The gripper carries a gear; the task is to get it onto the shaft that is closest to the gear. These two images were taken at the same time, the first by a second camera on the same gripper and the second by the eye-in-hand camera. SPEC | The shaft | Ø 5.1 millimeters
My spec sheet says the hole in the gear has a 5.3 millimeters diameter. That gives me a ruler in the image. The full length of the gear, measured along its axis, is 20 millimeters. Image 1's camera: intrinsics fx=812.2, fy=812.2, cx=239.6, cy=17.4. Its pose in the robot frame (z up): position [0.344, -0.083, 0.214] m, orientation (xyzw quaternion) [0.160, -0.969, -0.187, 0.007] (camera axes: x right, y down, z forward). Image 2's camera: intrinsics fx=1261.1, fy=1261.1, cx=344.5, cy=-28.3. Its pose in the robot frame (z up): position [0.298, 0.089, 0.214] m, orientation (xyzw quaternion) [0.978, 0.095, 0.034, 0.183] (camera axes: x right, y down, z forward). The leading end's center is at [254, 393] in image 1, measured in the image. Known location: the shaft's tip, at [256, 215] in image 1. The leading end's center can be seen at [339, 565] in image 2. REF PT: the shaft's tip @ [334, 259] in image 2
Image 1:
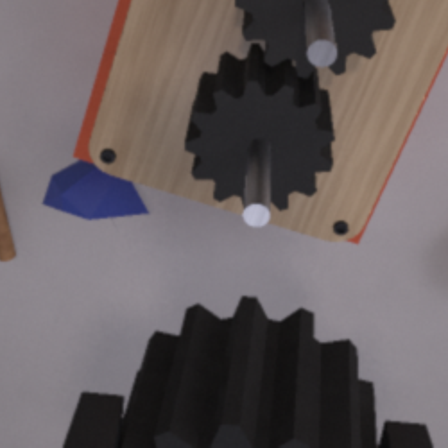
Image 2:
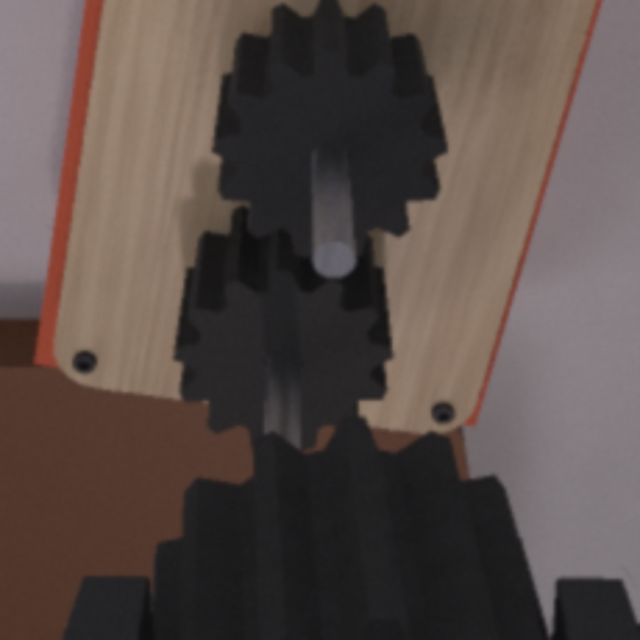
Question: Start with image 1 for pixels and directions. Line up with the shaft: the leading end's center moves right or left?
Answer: left
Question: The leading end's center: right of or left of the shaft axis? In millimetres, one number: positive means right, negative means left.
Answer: 0.8
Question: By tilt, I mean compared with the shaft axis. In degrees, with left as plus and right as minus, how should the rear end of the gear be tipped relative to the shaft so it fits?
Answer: -4°
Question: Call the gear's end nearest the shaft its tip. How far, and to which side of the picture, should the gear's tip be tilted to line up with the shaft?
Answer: 4° to the left
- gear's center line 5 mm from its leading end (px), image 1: [250, 423]
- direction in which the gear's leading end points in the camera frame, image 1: [0.11, -0.36, 0.93]
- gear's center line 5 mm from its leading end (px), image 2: [345, 612]
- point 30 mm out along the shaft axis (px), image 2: [341, 435]
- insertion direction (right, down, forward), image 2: [-0.03, -0.36, 0.93]
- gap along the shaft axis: 43.9 mm
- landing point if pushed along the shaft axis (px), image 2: [329, 274]
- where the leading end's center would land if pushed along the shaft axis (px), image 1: [261, 206]
